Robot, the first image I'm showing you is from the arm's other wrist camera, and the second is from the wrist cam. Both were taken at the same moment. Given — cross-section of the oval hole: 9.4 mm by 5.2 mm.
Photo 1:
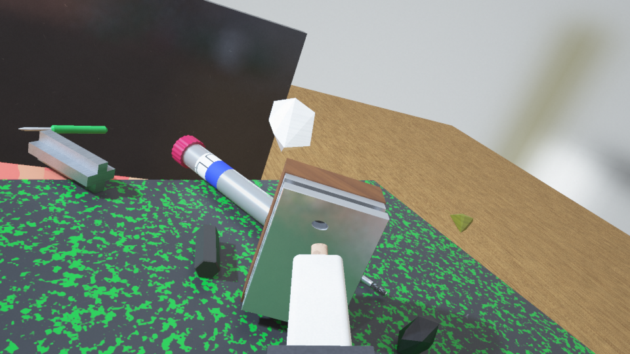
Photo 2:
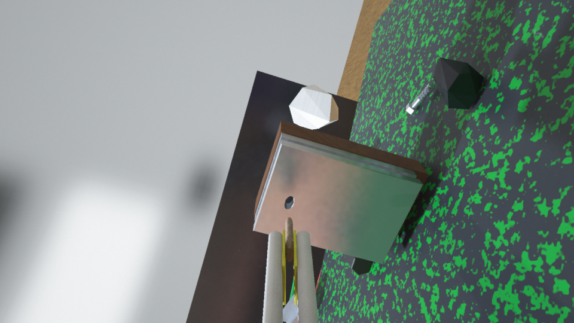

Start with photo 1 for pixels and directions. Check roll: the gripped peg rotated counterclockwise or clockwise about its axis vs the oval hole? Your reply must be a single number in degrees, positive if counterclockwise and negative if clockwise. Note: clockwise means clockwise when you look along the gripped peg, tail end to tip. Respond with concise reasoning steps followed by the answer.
Across its tip, its midline runs from (311, 246) to (327, 246)
Matched to the oval hole, that would run from (311, 244) to (326, 248)
So it's rolled about 18° counterclockwise
=> 18

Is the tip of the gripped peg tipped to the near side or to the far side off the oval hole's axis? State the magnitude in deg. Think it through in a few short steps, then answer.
Tip at (319, 246)
10 mm back along its center line: (319, 258)
If it were straight, that would be at (319, 258)
The difference has a component of 0.0 px to the far side
At about 1.72 px/mm, that's 0.0 / 1.72 = 0.0 mm
Its tail end leans asin(0.0 / 10) = 0° that way
=> 0 degrees
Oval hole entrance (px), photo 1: (319, 225)
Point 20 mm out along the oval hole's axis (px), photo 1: (320, 245)
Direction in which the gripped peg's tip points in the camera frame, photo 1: [0.00, -0.40, 0.91]
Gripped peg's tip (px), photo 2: (289, 223)
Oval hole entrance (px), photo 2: (289, 202)
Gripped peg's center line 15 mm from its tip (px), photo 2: (289, 239)
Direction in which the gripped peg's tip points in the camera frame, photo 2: [0.00, -0.40, 0.91]
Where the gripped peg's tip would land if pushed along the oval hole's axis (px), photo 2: (288, 203)
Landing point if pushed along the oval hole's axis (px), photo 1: (318, 224)
